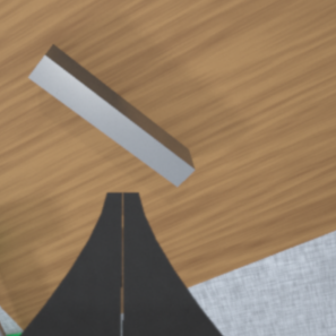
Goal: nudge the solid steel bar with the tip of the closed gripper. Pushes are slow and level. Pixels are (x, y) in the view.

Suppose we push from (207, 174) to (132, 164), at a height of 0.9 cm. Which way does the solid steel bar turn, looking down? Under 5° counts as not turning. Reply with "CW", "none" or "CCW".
CW
